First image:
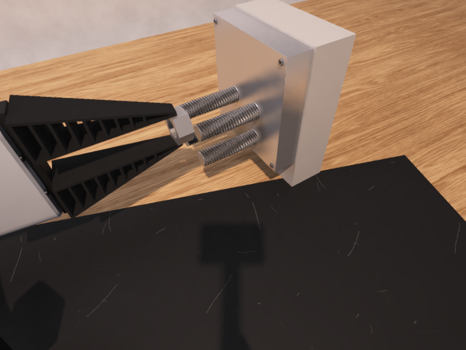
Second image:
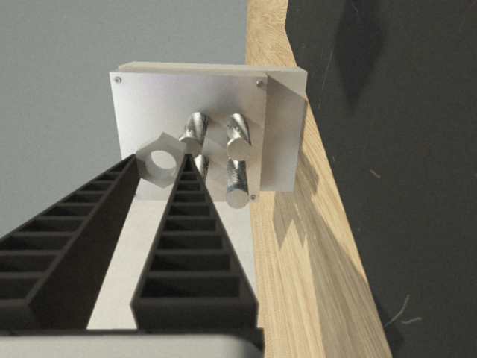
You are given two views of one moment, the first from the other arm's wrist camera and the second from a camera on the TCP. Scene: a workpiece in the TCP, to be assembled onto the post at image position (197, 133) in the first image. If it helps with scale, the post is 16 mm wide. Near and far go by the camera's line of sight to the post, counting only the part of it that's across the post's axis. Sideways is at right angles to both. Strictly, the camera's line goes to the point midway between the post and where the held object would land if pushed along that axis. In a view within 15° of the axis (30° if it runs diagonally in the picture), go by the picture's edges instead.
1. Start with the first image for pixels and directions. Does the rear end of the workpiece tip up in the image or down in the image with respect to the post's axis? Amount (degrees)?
Down, 1 deg
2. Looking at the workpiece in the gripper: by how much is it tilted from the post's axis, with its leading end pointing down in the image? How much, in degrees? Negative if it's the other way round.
-1
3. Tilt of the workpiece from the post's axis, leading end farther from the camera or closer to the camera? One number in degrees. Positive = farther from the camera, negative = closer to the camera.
0
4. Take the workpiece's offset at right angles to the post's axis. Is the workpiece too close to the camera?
Yes.
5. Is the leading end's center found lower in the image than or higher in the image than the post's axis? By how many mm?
Higher, 11.3 mm
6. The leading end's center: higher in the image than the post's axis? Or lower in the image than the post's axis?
Higher
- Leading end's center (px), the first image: (186, 122)
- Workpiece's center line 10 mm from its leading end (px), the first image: (175, 127)
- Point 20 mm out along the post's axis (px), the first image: (175, 141)
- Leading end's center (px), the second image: (165, 155)
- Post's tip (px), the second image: (188, 148)
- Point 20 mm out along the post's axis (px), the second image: (183, 161)
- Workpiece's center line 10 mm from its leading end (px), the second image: (162, 162)
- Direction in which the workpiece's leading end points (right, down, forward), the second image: [-0.03, -0.43, 0.90]
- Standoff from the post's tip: 6.9 mm
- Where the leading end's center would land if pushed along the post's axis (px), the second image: (167, 151)
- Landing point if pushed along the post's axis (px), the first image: (194, 119)
